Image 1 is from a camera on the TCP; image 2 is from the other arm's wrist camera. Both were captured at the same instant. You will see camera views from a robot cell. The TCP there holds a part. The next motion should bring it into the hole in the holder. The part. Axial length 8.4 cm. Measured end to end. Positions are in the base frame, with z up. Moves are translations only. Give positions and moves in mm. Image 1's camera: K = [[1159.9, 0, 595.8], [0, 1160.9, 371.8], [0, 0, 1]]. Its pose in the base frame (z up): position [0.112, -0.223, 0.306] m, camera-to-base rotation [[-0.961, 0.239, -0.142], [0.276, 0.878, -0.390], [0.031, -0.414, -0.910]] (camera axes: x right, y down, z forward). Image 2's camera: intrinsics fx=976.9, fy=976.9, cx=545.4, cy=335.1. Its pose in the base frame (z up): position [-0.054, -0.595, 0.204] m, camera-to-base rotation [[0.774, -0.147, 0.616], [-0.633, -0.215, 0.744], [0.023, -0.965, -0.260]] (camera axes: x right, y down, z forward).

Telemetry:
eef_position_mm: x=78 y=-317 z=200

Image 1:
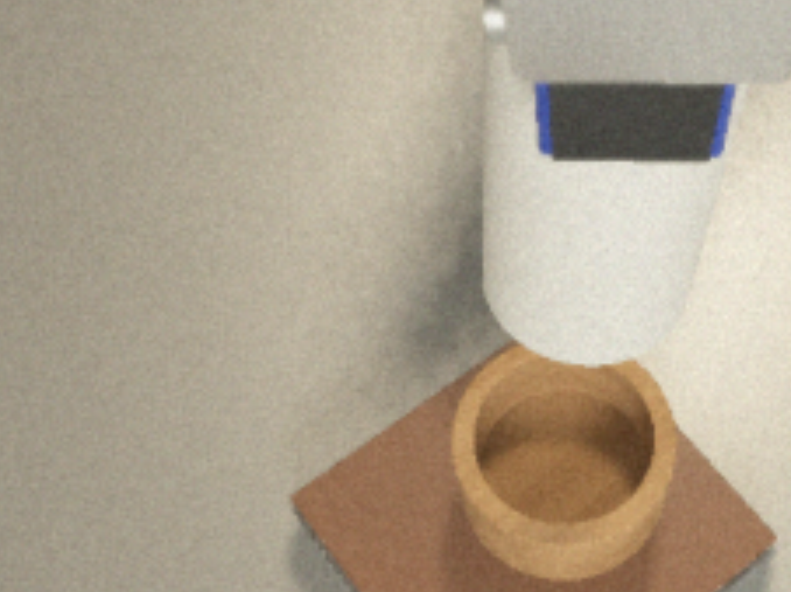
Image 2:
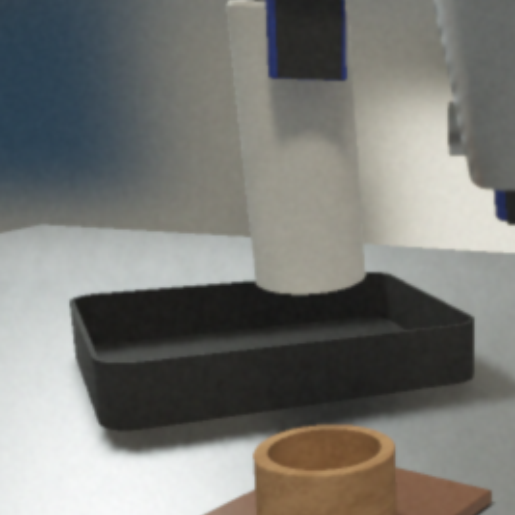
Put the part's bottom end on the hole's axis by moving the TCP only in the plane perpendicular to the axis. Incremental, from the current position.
x=4 y=4 z=0
